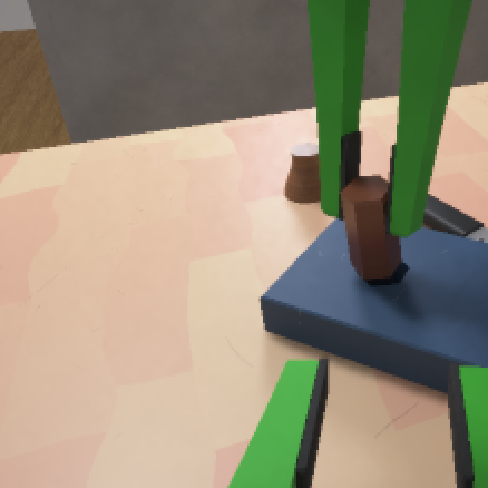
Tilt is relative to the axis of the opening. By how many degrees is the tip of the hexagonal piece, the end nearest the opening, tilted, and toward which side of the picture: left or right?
3.3° to the right
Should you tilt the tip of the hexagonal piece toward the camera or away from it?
toward
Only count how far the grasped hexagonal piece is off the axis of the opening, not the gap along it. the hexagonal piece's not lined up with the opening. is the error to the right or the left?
to the left
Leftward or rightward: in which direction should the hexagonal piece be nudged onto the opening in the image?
Rightward
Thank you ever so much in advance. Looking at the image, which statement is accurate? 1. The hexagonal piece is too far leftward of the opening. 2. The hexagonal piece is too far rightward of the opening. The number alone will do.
1
